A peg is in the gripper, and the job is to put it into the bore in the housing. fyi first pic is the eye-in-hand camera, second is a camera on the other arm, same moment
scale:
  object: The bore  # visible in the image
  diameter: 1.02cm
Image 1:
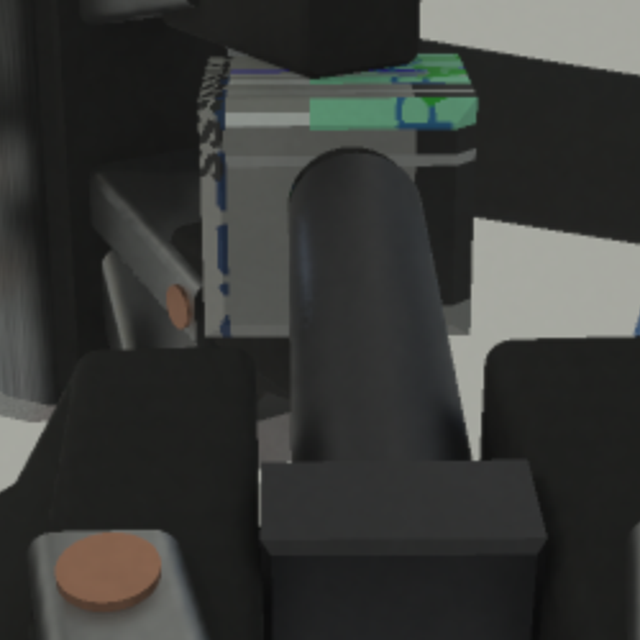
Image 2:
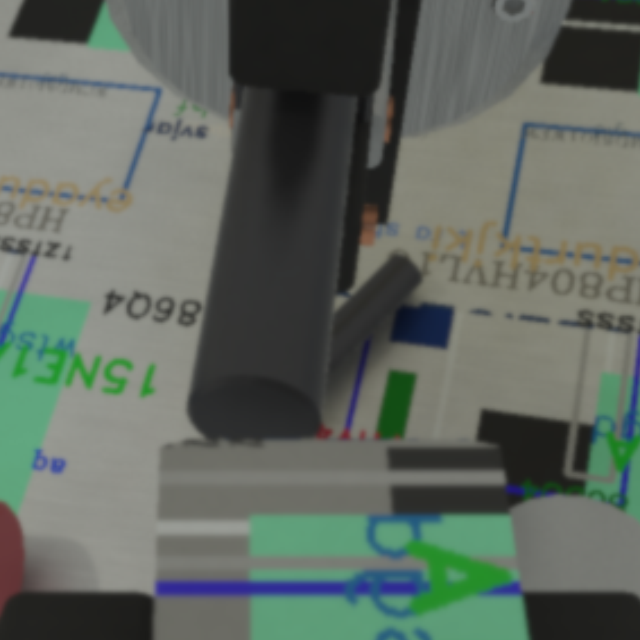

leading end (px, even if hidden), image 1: (355,211)
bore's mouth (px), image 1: (351,207)
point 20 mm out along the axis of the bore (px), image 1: (360,303)
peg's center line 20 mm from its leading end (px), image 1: (370,355)
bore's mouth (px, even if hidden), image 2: (291,521)
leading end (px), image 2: (252,421)
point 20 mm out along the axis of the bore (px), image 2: (283,295)
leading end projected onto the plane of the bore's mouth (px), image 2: (254,522)
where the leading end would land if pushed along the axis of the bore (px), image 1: (351,177)
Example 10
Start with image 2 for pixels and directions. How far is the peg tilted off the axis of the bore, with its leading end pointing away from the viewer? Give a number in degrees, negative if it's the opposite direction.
-1
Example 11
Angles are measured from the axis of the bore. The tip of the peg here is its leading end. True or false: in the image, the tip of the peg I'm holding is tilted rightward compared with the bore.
False
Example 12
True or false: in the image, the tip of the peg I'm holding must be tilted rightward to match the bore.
True
